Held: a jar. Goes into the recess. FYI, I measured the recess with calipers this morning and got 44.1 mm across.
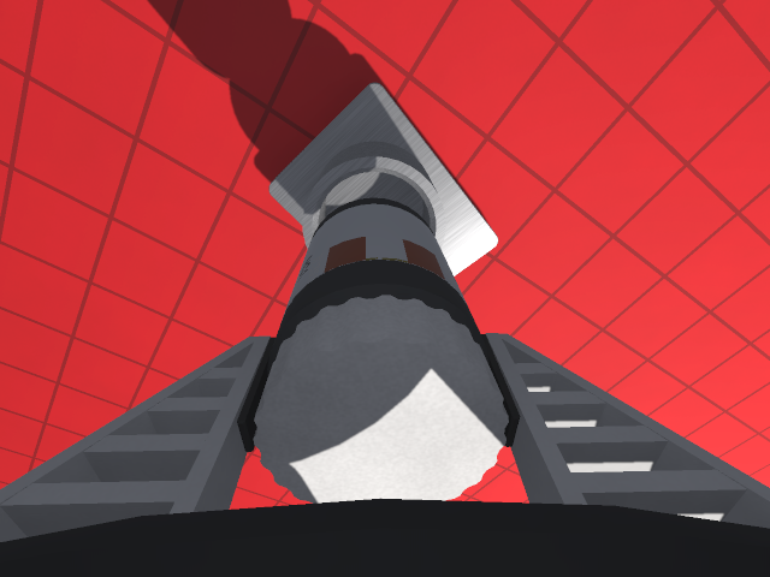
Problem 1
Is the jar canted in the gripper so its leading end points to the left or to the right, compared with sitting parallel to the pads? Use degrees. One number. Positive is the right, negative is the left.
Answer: -1

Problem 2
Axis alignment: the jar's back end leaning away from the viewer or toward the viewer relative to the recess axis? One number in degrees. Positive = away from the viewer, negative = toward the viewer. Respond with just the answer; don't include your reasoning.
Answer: -2

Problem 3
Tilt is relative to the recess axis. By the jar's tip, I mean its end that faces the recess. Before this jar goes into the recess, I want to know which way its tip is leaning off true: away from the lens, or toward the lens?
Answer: Away from the lens

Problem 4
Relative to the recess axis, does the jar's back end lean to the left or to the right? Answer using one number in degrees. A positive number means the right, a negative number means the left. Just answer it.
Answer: 1

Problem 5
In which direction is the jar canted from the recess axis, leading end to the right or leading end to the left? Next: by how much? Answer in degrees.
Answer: 1° left

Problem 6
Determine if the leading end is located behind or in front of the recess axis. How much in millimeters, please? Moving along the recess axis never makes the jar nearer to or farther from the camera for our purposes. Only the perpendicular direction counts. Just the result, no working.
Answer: 0.1 mm behind
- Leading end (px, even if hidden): (373, 260)
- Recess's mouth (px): (374, 230)
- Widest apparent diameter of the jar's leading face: 116 px
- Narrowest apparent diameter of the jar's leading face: 106 px
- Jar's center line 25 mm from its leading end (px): (375, 297)
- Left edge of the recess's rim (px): (317, 230)
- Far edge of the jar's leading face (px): (373, 309)
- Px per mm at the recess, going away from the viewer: 2.4
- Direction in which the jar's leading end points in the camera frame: [-0.05, -0.47, 0.88]
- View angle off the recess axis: 21°
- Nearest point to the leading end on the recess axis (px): (374, 259)
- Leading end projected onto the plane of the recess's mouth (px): (374, 231)
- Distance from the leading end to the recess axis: 0.2 mm
